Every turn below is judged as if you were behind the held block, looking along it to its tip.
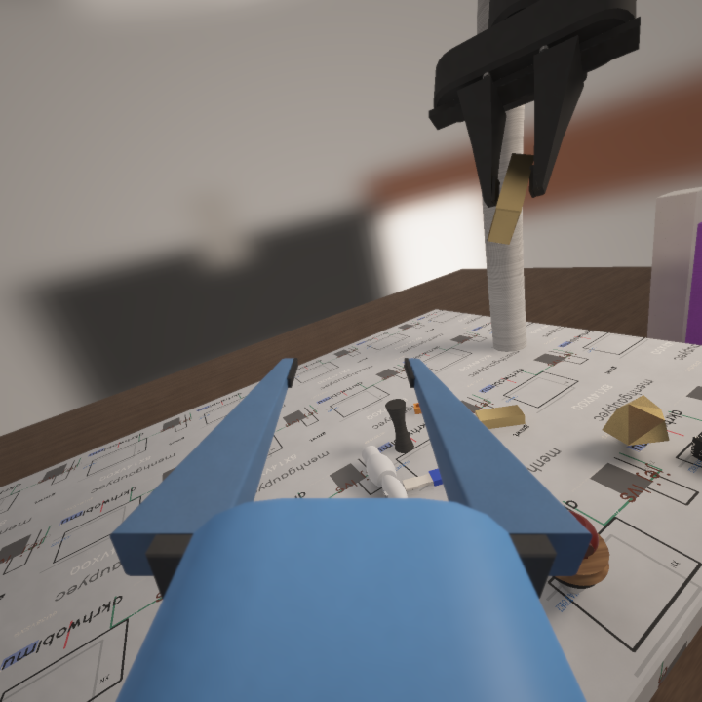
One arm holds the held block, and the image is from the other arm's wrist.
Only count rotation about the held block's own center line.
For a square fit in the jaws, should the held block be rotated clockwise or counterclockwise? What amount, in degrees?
24.9° clockwise
